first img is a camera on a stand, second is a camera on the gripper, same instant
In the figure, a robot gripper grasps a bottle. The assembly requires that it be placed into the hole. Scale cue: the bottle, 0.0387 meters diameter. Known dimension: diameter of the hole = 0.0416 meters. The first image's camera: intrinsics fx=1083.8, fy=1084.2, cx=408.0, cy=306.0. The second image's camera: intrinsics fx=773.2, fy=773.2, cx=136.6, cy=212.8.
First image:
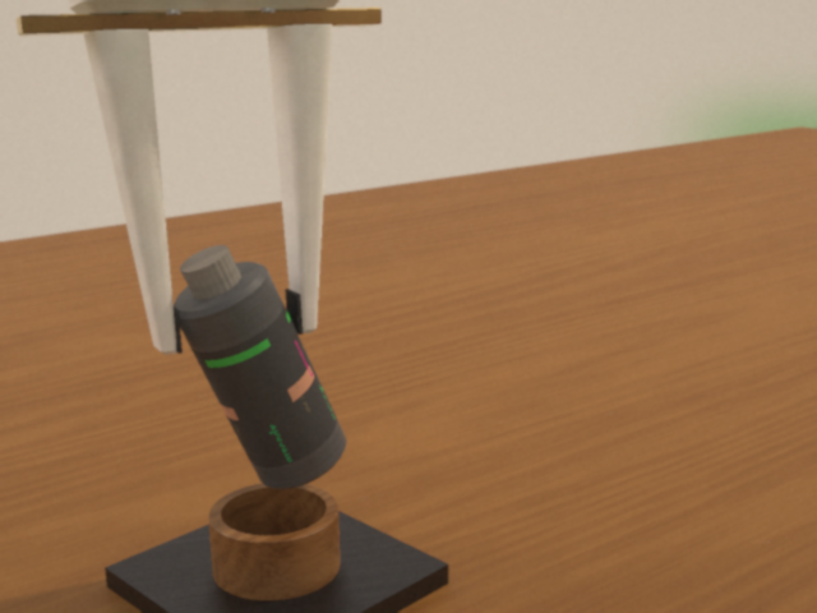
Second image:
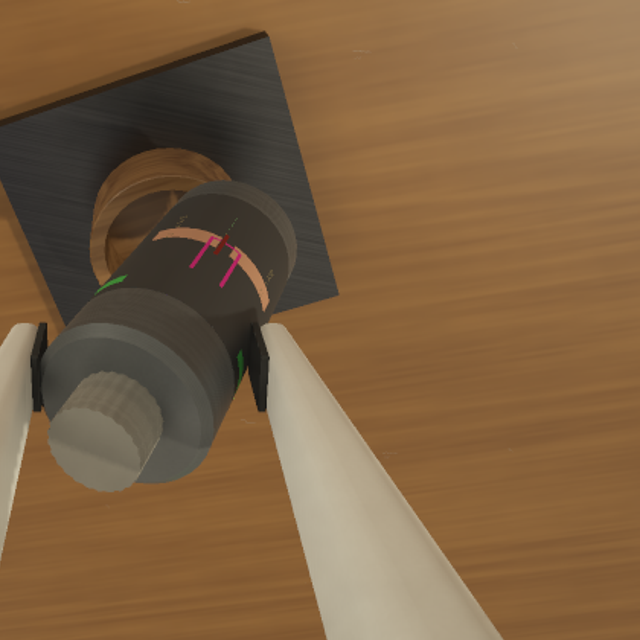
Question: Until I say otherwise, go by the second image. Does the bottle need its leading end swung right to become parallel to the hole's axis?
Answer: No
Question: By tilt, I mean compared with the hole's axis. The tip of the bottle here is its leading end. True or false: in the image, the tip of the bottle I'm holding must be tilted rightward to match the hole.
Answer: False
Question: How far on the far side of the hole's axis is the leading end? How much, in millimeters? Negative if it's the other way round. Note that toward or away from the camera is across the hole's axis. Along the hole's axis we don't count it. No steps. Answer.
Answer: -7.2
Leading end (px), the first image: [304, 460]
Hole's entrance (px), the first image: [273, 509]
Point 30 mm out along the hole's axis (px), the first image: [270, 439]
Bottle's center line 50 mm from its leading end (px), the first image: [254, 360]
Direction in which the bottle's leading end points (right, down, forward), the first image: [0.34, 0.84, 0.43]
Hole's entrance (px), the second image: [170, 251]
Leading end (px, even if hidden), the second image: [232, 239]
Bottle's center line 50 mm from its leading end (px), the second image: [175, 326]
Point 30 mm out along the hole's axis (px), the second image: [174, 300]
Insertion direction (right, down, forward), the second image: [0.00, -0.41, 0.91]
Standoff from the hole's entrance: 13.3 mm
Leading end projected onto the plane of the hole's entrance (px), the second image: [227, 220]
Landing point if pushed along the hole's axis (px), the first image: [305, 490]
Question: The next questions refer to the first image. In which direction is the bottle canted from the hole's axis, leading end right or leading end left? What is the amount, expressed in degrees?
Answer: Right, 21°
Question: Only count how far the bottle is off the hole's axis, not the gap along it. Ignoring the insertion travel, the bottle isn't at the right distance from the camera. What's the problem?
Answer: It's too far from the camera.
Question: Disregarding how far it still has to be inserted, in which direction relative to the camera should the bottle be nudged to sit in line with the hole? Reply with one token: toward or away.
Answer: toward
